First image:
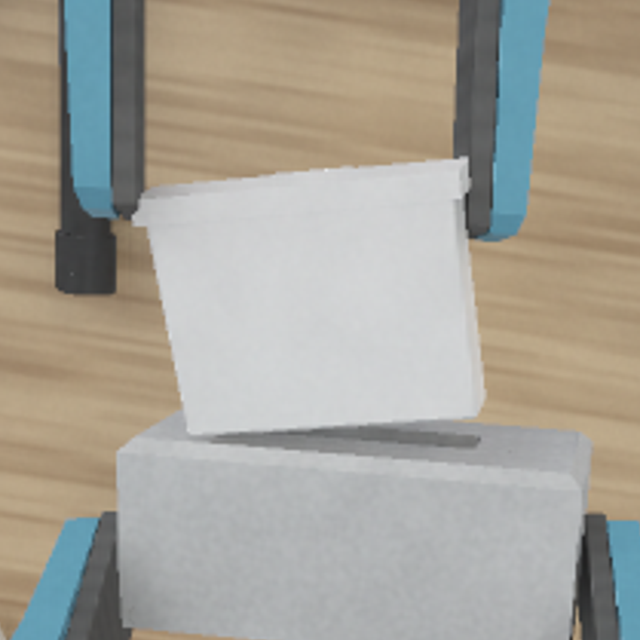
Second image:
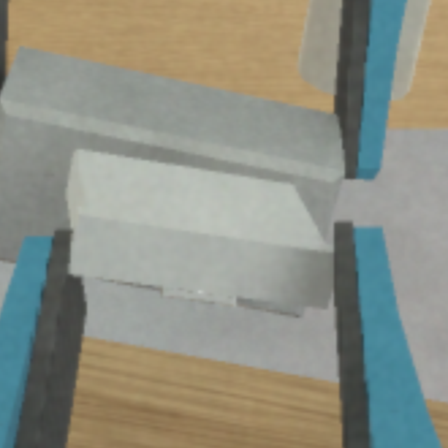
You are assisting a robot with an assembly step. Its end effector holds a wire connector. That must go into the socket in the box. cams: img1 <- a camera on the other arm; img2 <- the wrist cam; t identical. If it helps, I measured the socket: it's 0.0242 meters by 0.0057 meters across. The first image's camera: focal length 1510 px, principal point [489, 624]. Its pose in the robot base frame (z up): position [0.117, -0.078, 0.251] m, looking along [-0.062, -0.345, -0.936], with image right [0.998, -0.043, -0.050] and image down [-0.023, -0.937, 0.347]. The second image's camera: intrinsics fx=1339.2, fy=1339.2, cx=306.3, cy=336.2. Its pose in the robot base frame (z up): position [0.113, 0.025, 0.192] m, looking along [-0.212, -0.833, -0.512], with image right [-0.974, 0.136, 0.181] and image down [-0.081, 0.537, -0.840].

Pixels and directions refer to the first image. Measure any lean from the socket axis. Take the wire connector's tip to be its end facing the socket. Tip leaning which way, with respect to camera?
Away from the camera.
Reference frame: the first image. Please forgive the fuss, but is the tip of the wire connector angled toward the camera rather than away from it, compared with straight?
No
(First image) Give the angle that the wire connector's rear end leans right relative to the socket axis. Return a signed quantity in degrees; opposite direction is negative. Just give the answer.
-10
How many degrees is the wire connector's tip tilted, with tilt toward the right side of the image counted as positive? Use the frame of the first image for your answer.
10°
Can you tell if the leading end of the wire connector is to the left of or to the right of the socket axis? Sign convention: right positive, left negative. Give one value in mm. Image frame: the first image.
0
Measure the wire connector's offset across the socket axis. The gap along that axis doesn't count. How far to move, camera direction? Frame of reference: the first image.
5 mm away from the camera.
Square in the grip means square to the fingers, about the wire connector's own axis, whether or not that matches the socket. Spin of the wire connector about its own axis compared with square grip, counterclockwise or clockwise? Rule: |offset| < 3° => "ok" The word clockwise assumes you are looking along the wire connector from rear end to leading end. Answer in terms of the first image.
clockwise
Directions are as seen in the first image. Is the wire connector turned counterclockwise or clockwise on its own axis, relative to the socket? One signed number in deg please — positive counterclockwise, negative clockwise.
-1
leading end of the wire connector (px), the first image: [337, 418]
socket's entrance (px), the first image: [338, 431]
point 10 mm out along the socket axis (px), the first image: [342, 313]
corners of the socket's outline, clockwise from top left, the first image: [190, 425], [209, 413], [482, 436], [474, 449]
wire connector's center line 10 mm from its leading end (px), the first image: [318, 297]
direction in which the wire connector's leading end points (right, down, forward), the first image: [0.11, 0.90, 0.43]
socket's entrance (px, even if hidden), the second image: [182, 225]
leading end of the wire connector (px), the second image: [181, 190]
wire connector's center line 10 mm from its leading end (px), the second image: [194, 226]
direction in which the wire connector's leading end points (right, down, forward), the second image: [-0.21, -0.46, 0.86]
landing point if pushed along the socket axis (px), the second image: [182, 180]
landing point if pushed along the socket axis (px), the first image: [336, 444]
